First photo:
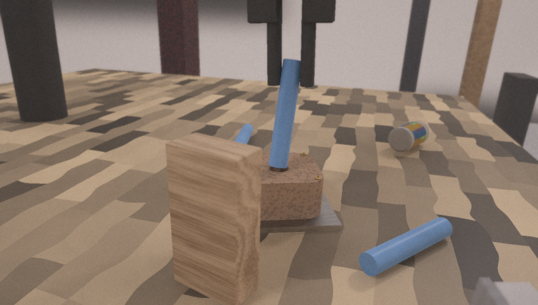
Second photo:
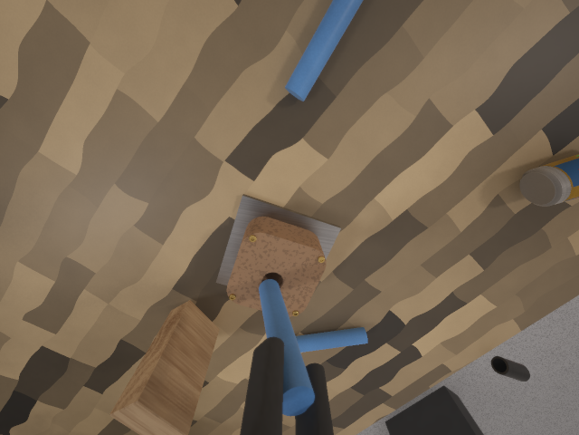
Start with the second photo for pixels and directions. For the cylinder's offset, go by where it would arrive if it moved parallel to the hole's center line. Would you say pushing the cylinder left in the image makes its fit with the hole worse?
Yes
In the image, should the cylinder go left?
No
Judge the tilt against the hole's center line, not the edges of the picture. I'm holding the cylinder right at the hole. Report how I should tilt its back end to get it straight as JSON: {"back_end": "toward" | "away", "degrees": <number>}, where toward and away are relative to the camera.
{"back_end": "away", "degrees": 7}
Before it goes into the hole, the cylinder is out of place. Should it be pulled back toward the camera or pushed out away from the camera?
Pulled back
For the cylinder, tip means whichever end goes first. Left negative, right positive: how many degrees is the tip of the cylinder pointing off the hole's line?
-10°
